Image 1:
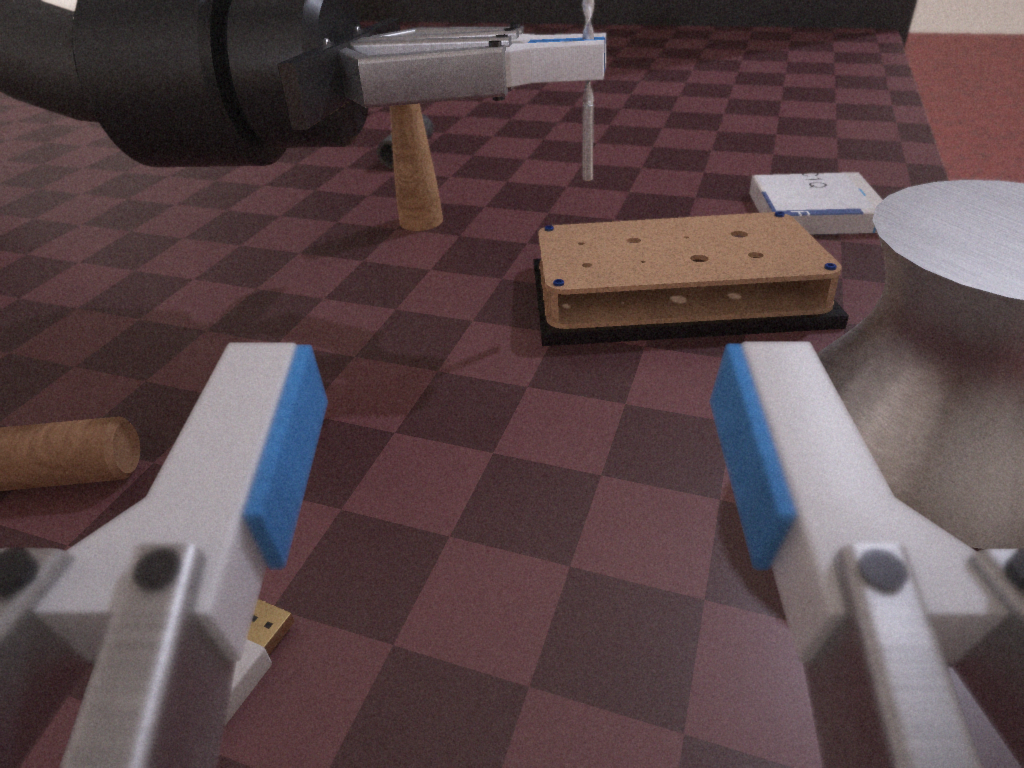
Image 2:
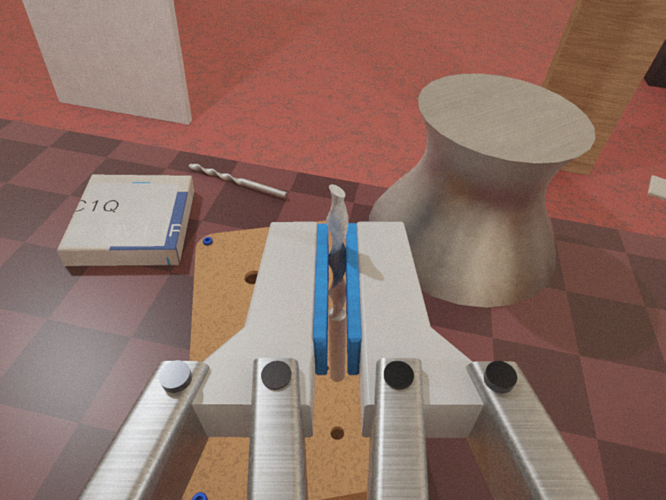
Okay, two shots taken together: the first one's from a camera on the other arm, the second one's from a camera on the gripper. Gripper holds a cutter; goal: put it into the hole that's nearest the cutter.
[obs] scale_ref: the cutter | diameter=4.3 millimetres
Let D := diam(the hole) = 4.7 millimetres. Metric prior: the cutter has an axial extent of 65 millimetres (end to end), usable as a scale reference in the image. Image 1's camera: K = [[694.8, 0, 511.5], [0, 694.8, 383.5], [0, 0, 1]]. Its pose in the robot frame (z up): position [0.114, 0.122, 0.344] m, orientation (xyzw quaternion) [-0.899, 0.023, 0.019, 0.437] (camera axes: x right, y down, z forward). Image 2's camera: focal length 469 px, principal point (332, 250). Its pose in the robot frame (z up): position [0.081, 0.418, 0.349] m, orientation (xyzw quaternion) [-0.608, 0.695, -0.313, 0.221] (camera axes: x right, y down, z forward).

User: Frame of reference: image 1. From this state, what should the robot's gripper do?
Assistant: It's lined up and straight, so guide it straight in.
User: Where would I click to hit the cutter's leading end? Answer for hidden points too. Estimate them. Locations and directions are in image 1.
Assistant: (587, 179)
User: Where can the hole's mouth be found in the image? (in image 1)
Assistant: (587, 265)
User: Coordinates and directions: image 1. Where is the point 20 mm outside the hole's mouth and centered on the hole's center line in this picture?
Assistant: (587, 221)
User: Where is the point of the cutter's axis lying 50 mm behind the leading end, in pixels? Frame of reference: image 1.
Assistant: (588, 45)
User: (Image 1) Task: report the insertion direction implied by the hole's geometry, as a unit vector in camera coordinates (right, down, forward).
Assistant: [0.06, 0.83, 0.55]
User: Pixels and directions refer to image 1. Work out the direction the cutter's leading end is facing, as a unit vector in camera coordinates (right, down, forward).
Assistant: [0.06, 0.83, 0.55]
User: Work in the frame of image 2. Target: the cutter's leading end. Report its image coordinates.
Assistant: (337, 375)
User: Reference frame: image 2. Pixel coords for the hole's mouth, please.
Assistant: (337, 433)
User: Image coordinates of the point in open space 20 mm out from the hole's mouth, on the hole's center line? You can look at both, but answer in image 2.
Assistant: (337, 405)
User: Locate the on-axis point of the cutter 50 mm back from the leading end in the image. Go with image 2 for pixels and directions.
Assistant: (337, 250)
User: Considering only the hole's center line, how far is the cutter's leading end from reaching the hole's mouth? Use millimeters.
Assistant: 38 mm
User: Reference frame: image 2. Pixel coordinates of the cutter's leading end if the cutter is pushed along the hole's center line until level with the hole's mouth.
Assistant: (337, 432)
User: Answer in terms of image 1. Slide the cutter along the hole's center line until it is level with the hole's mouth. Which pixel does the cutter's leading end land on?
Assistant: (587, 265)
